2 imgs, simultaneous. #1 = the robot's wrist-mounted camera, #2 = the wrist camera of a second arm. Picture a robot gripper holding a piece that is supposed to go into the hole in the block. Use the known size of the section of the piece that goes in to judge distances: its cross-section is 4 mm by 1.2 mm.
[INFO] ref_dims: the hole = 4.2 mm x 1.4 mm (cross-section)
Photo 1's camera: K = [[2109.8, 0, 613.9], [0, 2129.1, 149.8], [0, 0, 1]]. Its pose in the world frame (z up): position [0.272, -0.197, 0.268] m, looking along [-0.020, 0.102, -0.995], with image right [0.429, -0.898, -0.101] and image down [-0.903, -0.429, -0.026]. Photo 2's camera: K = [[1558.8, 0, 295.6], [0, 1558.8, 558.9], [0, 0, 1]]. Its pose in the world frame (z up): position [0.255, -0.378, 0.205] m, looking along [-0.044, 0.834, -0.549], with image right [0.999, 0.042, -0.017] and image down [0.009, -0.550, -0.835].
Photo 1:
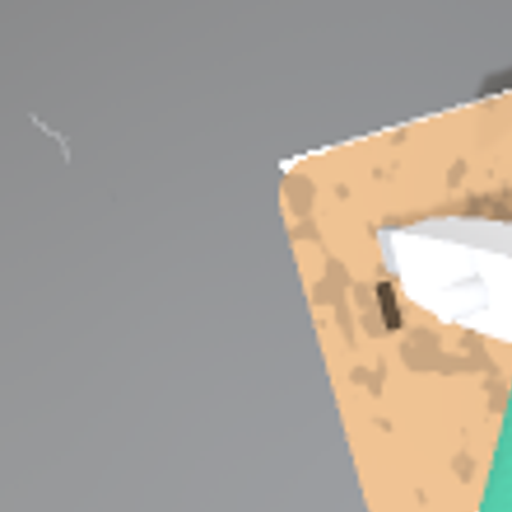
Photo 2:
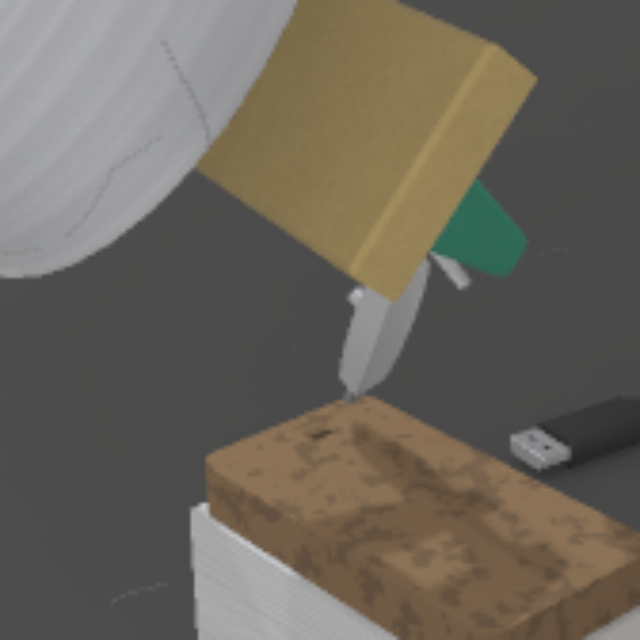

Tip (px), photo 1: (386, 247)
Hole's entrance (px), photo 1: (389, 305)
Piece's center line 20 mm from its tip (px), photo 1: (495, 277)
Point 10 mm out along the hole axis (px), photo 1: (363, 311)
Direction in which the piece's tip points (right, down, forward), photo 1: [-0.50, -0.07, 0.86]
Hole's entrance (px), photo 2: (321, 434)
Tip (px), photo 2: (354, 398)
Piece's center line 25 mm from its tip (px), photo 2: (384, 316)
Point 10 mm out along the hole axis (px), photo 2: (321, 376)
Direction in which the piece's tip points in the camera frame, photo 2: [-0.13, 0.36, 0.93]
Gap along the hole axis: 5.6 mm
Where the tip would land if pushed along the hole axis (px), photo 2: (354, 430)
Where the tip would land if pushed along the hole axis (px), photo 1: (399, 246)
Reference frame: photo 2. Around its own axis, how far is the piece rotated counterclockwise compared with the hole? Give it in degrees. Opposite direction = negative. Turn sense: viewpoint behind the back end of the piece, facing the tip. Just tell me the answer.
-2
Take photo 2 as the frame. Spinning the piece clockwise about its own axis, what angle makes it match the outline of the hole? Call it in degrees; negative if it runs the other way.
-2
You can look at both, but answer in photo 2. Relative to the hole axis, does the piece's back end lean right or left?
Right
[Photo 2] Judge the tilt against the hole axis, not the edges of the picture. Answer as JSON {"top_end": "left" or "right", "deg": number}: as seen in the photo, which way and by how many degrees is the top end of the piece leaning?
{"top_end": "right", "deg": 9}
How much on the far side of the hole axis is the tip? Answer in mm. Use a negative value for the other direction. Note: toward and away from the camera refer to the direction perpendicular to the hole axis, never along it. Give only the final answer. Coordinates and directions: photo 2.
+1.2
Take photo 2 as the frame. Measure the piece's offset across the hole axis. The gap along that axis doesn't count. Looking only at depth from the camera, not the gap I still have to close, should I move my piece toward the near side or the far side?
Toward the near side.
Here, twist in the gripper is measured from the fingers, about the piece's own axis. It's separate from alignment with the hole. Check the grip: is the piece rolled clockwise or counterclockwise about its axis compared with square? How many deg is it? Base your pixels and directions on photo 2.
Counterclockwise, 6 degrees
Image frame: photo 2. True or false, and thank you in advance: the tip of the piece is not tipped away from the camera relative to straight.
False
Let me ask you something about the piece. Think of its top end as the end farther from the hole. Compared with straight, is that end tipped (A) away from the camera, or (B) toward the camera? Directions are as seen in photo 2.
B
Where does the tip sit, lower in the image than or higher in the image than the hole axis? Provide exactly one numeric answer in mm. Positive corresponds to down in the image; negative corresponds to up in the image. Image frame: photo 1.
-5.1
